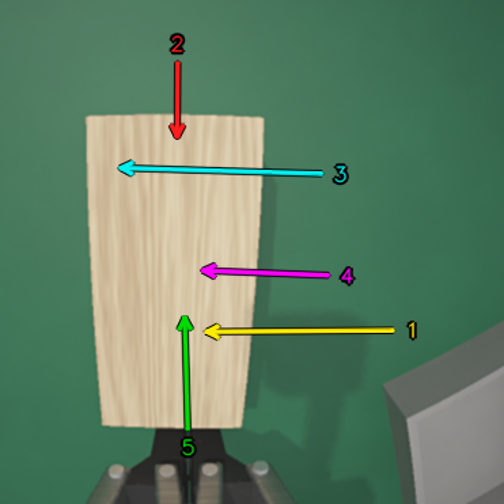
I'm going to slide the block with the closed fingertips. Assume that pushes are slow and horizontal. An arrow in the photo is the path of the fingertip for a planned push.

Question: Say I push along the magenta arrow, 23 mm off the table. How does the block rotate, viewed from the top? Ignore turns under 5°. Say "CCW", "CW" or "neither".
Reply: neither
